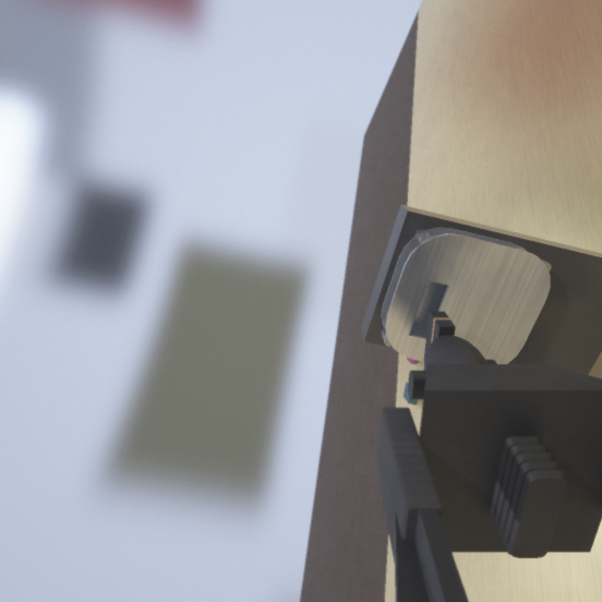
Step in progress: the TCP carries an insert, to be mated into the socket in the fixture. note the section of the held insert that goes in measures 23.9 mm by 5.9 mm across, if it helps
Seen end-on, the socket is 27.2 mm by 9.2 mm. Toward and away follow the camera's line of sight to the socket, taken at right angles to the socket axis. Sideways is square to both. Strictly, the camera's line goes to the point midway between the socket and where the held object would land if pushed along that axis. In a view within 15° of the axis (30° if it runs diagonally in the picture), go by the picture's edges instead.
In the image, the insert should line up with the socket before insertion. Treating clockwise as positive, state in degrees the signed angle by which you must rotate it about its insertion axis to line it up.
+14°
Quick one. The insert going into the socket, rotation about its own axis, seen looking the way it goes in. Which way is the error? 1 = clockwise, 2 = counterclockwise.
2
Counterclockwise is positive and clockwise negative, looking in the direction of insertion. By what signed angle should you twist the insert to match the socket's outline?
-14°
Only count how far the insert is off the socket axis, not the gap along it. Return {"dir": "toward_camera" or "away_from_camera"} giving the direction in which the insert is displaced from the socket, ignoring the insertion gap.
{"dir": "away_from_camera"}
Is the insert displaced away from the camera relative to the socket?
Yes
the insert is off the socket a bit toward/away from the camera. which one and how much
away, 4.0 mm
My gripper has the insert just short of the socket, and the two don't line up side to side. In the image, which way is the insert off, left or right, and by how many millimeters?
Left, 3.6 mm
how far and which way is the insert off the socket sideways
3.6 mm left
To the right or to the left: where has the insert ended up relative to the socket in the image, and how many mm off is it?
To the left, 3.6 mm
